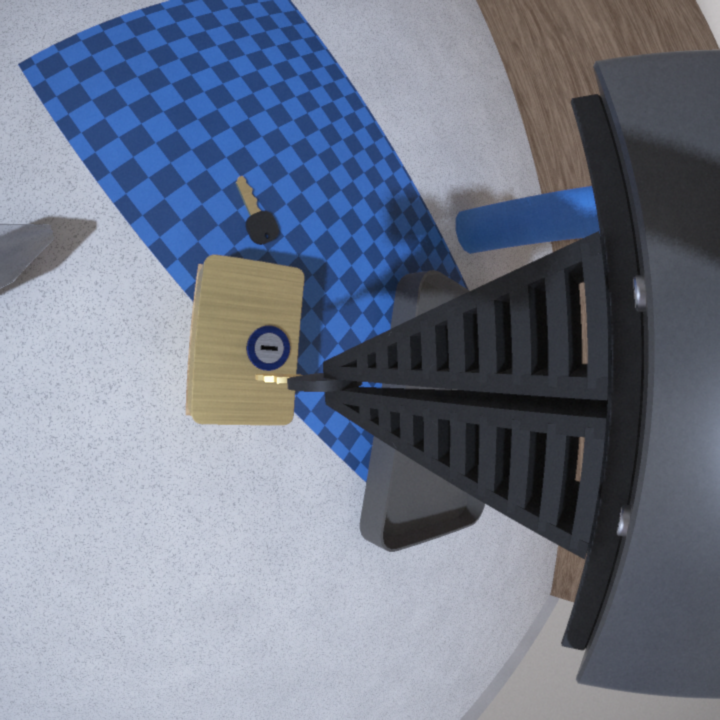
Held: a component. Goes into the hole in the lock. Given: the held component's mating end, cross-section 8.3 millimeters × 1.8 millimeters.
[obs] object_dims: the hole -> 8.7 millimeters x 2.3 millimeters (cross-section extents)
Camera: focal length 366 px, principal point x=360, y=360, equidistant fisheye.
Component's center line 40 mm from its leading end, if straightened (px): x=298, y=387
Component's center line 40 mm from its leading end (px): x=339, y=382
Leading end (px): x=258, y=376
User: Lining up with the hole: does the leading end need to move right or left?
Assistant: Right
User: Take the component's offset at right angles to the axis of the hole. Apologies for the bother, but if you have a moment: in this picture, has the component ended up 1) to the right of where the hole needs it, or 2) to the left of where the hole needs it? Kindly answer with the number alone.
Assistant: 2
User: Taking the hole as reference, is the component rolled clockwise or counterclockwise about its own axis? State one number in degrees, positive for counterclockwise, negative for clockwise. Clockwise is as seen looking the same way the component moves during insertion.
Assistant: 8
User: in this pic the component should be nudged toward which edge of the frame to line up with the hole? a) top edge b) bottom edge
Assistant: a
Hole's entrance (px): x=269, y=348
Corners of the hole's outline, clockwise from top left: x=260, y=344, x=278, y=346, x=277, y=351, x=260, y=349
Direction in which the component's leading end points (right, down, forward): [-0.76, 0.00, 0.65]
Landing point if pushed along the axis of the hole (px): x=235, y=370
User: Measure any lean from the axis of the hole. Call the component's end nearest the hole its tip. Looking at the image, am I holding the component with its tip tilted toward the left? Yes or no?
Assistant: Yes
